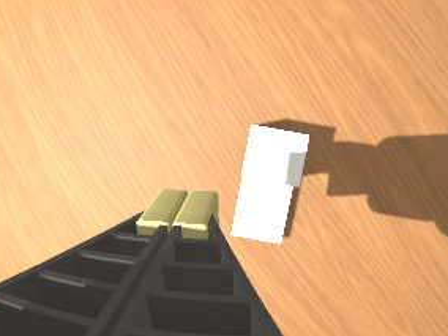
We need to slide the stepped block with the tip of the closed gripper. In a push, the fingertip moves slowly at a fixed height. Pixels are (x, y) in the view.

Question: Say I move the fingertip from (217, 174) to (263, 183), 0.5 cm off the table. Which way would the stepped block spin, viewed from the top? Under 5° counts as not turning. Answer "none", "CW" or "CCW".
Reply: CCW
